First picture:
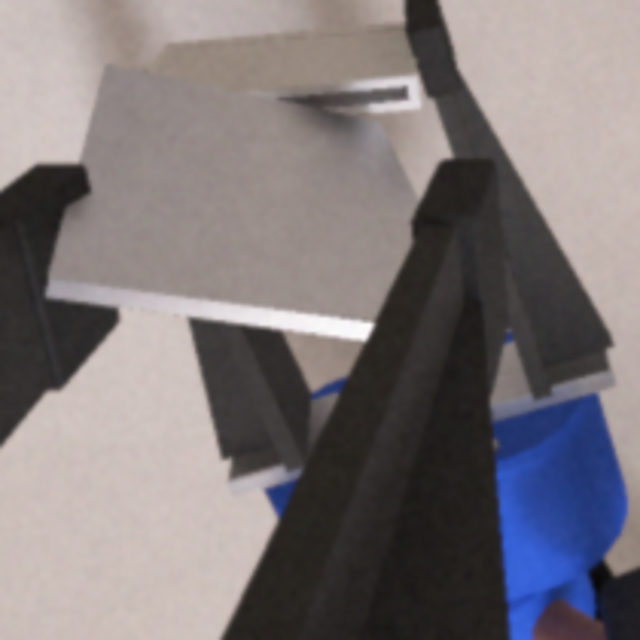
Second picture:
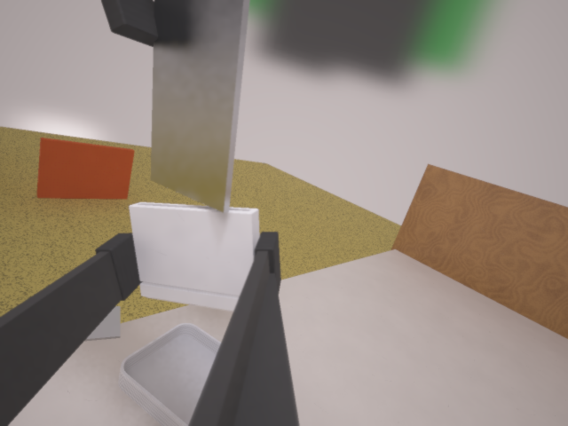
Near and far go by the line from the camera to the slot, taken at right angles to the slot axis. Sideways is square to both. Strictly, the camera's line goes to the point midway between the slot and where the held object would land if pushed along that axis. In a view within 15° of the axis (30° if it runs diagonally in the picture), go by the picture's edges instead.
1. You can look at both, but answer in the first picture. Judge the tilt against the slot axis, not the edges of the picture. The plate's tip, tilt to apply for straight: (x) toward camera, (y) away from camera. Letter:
x
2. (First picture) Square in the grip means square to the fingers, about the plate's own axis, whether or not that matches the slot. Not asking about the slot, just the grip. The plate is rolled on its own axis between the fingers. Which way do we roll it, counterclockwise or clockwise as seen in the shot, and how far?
Counterclockwise, 22°
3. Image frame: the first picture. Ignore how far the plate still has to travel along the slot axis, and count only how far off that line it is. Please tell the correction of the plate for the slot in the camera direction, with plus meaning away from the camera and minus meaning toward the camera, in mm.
+1.1 mm
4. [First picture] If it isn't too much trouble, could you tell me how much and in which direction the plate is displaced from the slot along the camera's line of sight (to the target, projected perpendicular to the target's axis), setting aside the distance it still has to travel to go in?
1.1 mm toward the camera
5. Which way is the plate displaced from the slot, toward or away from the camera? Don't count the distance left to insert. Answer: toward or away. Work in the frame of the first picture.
toward
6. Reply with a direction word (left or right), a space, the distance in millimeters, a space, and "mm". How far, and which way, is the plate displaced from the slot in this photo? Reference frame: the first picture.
left 5.7 mm
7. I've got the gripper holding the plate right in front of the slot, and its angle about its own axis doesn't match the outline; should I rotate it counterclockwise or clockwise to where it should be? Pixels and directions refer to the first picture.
Rotate it 22° counterclockwise.
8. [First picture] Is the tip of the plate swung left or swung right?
It's swung left.
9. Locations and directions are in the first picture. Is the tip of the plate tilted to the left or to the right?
The tip is tilted to the left.
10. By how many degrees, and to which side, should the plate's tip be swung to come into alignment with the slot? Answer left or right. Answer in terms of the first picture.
9 degrees, right
